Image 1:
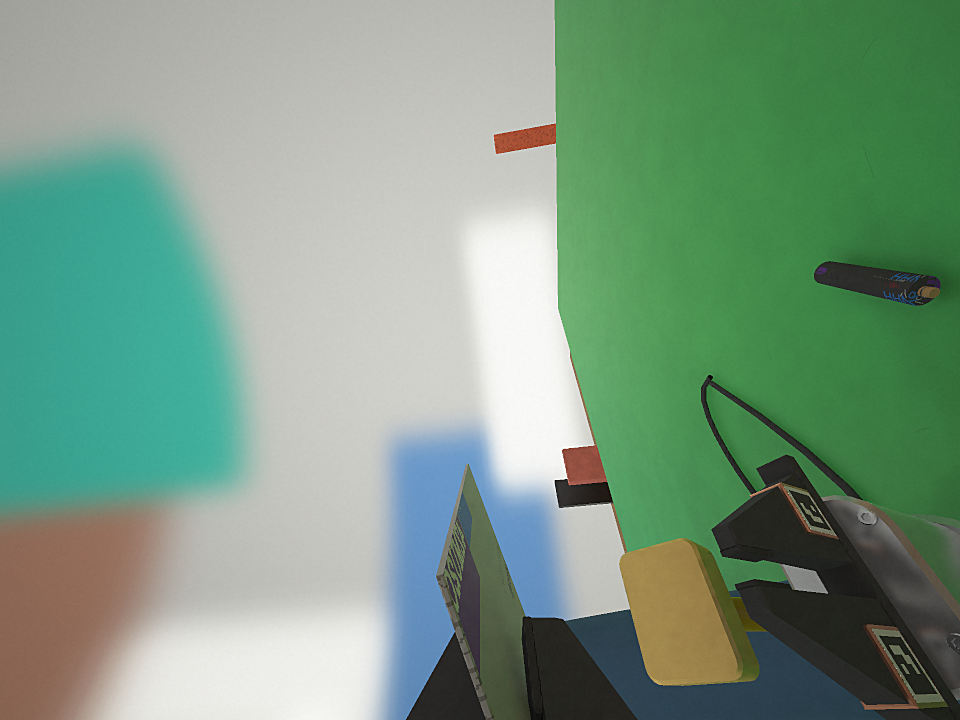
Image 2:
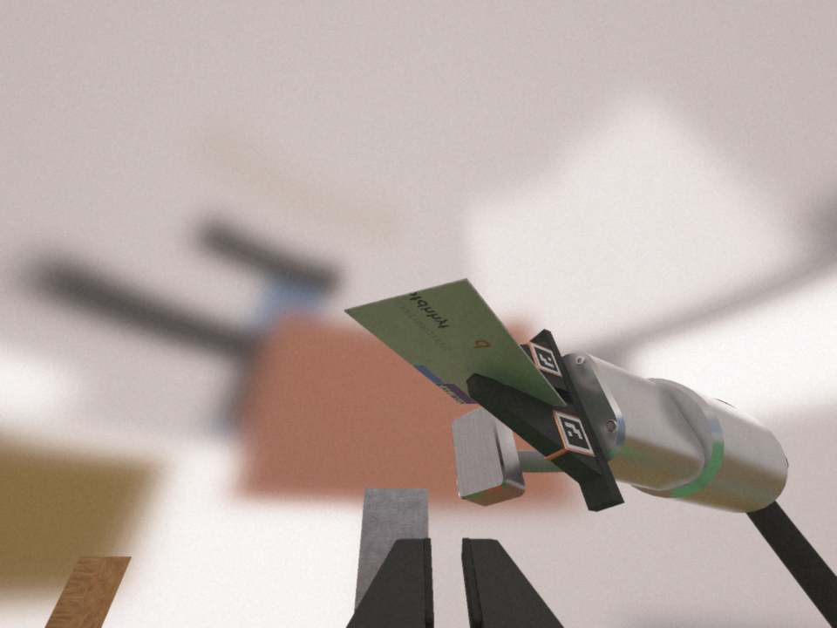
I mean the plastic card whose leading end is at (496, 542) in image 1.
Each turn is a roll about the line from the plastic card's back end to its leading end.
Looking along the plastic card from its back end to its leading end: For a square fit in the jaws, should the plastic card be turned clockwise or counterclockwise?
clockwise
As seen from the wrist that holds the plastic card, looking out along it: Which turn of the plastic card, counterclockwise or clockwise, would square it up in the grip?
clockwise
